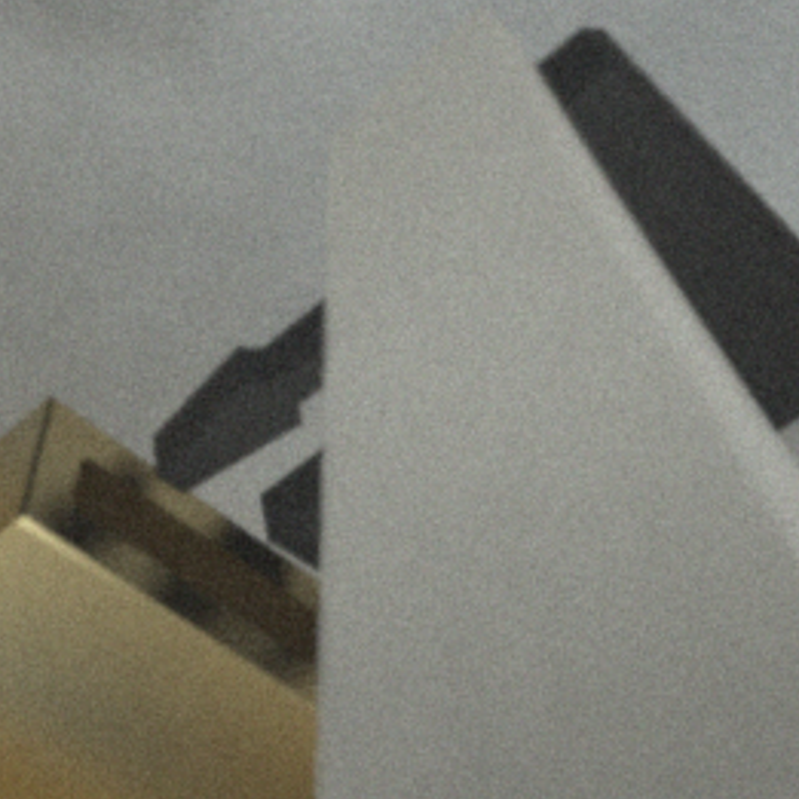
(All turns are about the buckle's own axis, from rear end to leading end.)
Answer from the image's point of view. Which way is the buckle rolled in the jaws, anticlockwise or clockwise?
Anticlockwise
